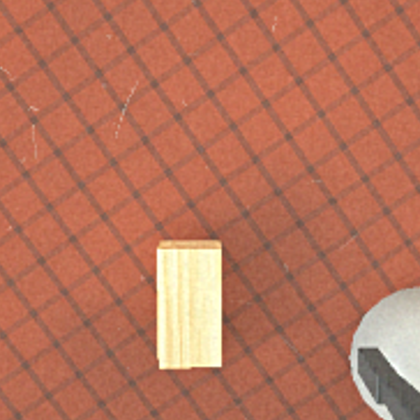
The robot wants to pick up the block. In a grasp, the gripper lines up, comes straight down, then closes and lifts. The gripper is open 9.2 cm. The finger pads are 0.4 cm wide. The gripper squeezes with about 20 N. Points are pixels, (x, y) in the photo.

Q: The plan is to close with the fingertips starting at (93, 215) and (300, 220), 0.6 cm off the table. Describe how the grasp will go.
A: The fingers miss it, and close on air.
